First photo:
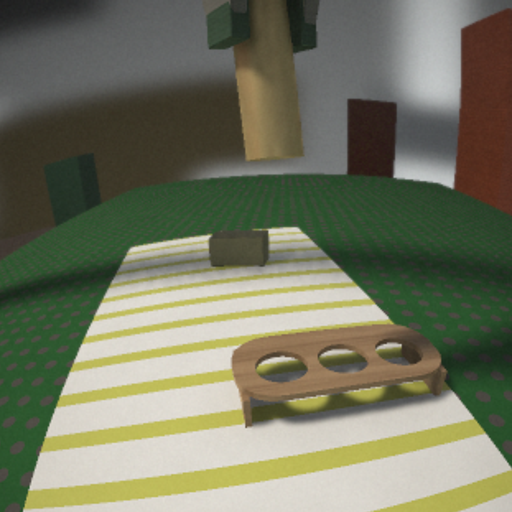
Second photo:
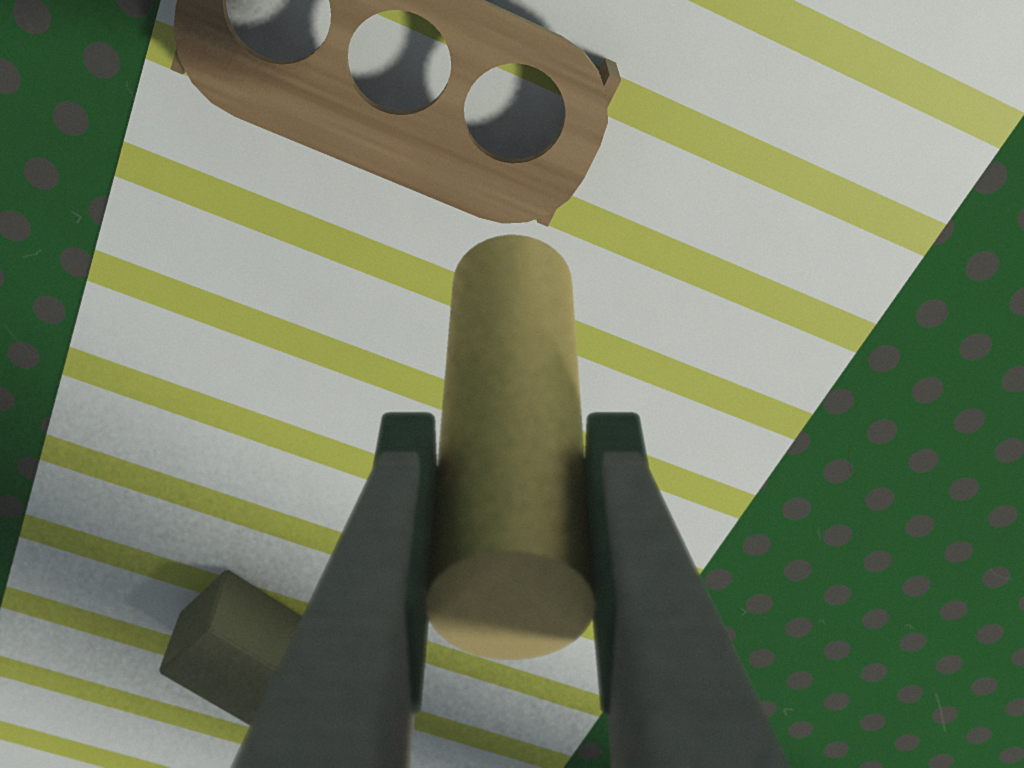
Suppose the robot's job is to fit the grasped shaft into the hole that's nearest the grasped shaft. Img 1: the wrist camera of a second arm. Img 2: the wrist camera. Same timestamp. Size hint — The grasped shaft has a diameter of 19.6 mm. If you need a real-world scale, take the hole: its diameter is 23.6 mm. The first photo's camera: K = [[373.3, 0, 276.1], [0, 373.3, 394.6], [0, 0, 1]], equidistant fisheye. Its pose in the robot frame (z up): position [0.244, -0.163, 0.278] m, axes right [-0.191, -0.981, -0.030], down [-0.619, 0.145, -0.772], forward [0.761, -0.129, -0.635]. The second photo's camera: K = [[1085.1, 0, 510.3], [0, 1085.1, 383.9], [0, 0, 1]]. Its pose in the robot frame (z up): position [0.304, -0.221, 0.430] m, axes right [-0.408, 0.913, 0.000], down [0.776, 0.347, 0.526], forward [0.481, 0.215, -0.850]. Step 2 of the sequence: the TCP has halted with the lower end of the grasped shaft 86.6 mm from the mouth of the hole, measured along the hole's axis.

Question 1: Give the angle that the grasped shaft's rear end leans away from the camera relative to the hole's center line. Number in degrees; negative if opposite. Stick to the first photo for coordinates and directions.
6

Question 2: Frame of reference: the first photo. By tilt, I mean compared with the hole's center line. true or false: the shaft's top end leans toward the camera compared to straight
false

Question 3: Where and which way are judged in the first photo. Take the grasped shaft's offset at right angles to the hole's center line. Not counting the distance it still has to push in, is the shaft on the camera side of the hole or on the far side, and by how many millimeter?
On the far side, 1.0 mm.

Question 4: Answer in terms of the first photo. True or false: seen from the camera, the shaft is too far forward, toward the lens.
False

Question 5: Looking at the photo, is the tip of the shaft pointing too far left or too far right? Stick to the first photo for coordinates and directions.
It's pointing too far right.
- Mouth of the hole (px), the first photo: (281, 366)
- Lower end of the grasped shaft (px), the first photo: (275, 158)
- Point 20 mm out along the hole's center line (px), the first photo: (280, 326)
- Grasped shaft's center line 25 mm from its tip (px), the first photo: (267, 91)
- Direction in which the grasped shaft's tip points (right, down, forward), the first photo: [0.10, 0.83, 0.55]
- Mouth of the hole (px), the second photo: (514, 114)
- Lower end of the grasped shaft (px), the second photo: (512, 286)
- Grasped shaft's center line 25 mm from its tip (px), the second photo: (511, 382)
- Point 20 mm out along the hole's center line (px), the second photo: (514, 143)
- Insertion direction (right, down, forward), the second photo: [0.00, -0.53, 0.85]
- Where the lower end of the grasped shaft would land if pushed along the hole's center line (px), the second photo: (512, 118)
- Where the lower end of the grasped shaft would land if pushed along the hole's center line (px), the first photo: (281, 364)
